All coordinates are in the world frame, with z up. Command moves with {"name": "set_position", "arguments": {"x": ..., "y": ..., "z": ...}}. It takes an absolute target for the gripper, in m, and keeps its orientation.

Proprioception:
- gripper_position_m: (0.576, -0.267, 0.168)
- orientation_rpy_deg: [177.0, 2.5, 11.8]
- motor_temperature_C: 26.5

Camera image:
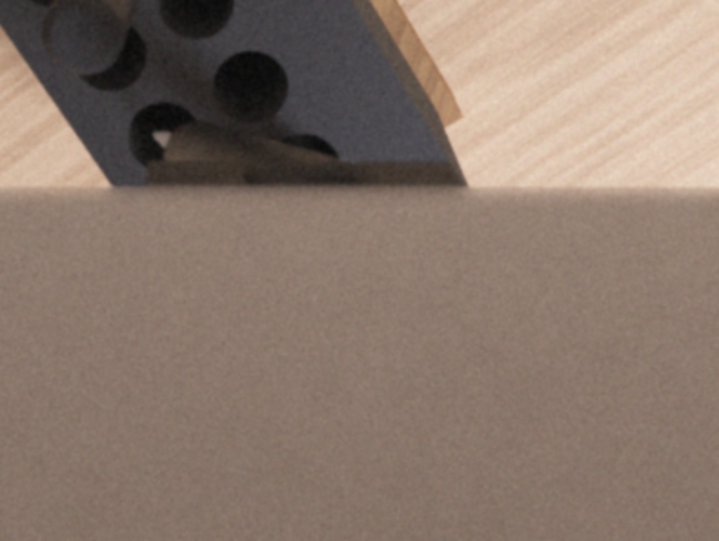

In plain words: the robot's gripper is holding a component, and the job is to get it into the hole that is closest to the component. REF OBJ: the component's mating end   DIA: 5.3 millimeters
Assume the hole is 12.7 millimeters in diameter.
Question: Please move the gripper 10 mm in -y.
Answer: {"name": "set_position", "arguments": {"x": 0.576, "y": -0.277, "z": 0.168}}
